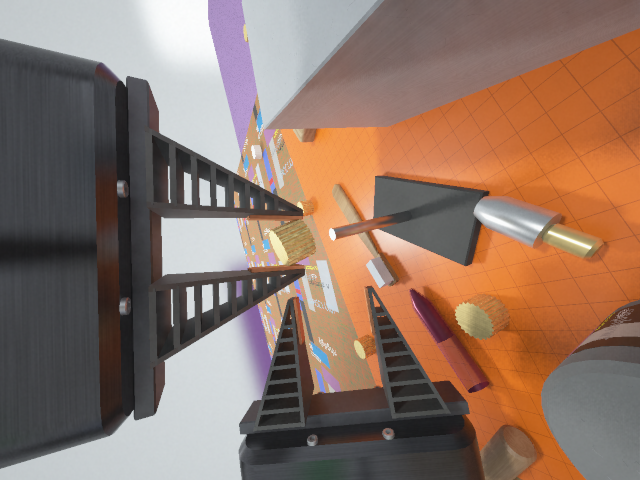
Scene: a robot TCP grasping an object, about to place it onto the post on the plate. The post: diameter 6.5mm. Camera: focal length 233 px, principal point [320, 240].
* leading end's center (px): [305, 236]
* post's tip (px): [332, 234]
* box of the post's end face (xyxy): [329, 228, 335, 240]
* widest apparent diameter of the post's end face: 12 px
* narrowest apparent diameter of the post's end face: 6 px
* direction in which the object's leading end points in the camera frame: [0.82, -0.42, 0.40]
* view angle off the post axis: 62°
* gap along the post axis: 17 mm
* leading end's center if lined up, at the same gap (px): [302, 241]
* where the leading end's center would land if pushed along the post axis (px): [336, 228]

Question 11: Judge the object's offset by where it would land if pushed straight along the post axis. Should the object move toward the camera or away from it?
away

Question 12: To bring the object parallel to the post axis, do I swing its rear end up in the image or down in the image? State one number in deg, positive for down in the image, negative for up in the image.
-12

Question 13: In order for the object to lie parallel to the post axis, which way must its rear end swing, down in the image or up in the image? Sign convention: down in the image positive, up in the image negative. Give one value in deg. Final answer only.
-12
